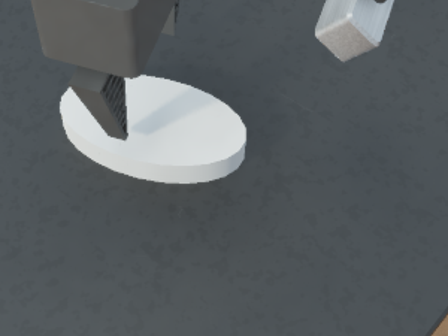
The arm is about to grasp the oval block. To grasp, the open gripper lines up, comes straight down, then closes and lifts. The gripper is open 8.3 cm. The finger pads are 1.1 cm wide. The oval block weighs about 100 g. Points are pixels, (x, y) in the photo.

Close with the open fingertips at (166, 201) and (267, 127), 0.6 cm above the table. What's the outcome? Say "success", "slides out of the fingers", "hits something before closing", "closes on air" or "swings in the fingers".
slides out of the fingers
